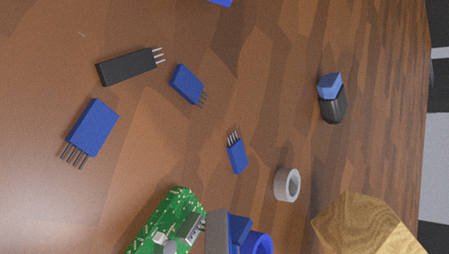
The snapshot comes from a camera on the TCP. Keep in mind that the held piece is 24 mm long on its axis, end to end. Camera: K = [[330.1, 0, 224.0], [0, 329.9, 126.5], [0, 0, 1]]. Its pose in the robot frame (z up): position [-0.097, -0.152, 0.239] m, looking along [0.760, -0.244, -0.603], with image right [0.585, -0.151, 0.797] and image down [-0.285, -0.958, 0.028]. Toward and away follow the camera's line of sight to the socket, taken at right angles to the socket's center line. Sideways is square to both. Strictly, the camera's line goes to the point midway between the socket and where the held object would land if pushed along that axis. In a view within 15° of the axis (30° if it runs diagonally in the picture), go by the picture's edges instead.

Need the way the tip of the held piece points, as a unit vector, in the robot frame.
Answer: [0.05, -0.06, -1.00]
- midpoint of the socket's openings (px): (196, 229)
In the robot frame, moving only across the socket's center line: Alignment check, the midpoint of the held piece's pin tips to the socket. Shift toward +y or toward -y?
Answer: -y
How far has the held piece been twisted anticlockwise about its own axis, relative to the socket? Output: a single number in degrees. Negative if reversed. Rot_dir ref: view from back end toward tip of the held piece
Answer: -1
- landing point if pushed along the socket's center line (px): (201, 221)
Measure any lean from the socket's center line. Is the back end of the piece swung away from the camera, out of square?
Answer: No
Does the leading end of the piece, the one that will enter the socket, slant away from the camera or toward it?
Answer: away
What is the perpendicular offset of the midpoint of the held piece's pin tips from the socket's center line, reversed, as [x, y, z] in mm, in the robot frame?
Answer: [-4.0, -1.9, 0.0]
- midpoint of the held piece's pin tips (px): (203, 221)
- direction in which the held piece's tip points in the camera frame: [-0.75, 0.02, 0.66]
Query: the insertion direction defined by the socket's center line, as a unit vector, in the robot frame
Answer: [0.00, 0.00, -1.00]
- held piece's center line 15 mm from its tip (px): (229, 228)
